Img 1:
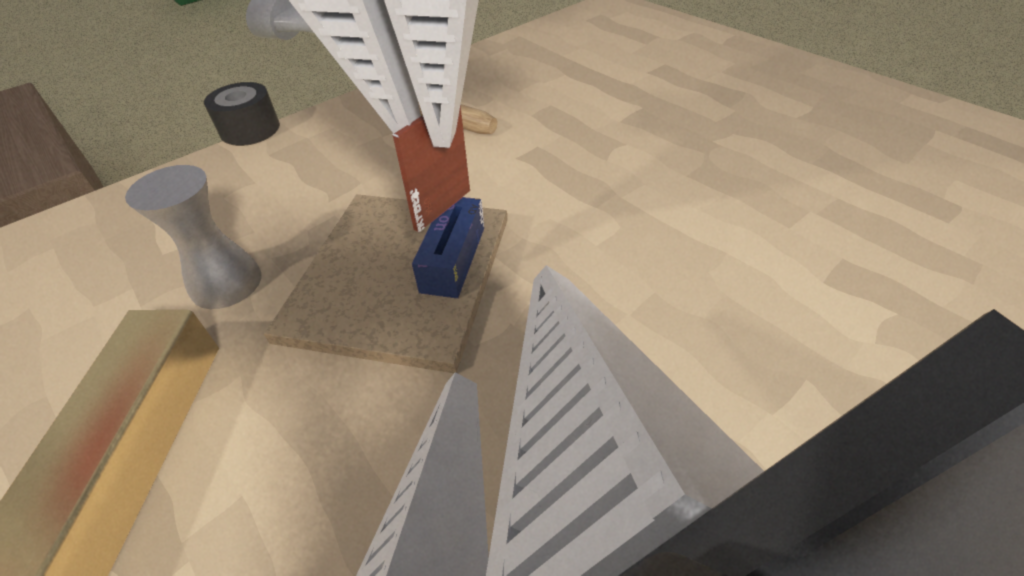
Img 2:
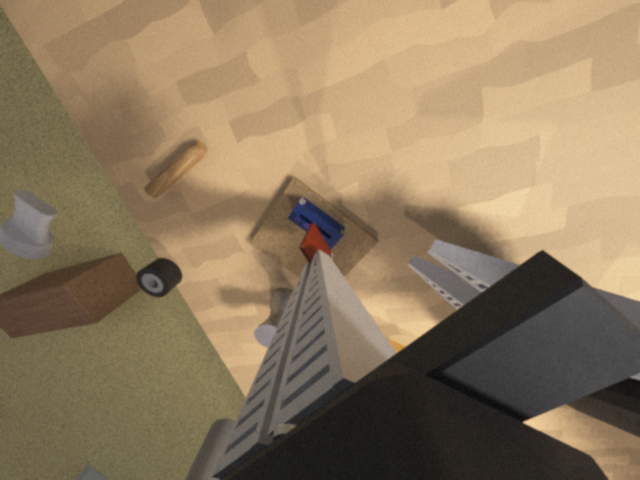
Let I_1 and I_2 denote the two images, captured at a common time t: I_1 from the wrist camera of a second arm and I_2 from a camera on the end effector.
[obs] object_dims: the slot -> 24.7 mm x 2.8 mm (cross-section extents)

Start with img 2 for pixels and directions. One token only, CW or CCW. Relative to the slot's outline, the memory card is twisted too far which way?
CW
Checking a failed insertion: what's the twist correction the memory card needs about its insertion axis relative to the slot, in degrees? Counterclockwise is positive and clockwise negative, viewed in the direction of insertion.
24°
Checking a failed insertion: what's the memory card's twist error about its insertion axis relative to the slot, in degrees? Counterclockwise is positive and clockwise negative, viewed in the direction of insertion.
-24°
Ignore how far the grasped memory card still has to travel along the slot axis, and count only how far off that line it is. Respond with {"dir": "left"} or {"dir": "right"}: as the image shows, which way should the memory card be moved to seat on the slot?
{"dir": "left"}
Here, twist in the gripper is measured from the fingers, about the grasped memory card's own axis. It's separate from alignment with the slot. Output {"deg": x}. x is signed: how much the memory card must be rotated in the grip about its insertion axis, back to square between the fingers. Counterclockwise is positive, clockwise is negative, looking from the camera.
{"deg": 24}
